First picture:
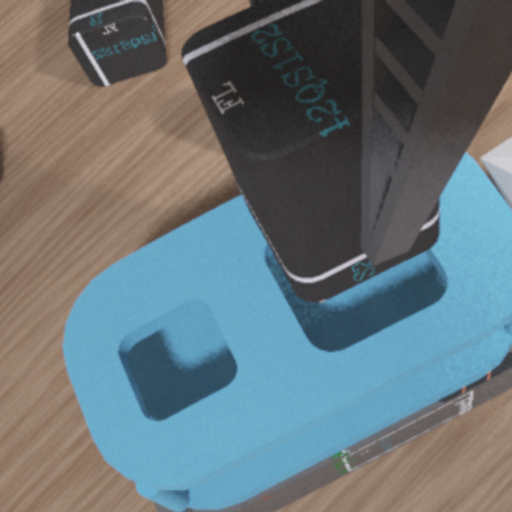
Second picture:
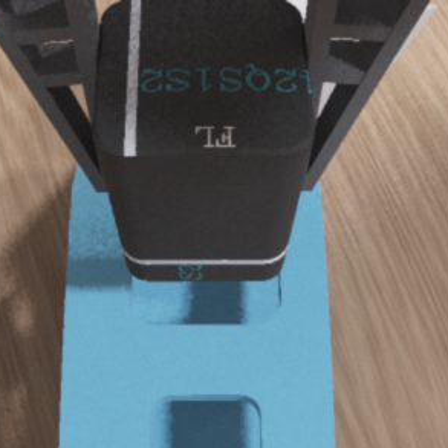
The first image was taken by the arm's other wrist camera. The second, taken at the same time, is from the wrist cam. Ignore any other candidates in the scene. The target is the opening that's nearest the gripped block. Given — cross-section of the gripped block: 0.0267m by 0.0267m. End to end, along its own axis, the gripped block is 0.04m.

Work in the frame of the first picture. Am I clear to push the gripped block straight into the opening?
Yes. It's lined up and straight, so slide it straight in.

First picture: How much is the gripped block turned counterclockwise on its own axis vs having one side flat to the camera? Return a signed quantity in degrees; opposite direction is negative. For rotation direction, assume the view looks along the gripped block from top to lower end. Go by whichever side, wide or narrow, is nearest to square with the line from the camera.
17
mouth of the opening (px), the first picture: [353, 265]
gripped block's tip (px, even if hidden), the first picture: [341, 216]
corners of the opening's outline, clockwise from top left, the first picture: [255, 243], [384, 180], [458, 291], [319, 362]
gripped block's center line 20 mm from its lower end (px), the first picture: [325, 147]
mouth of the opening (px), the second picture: [204, 254]
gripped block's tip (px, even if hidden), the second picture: [204, 212]
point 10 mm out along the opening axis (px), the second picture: [204, 232]
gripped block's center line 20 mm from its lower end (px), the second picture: [203, 151]
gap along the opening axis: 18.4 mm
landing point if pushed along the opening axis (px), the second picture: [204, 256]
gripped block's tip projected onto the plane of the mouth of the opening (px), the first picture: [352, 266]
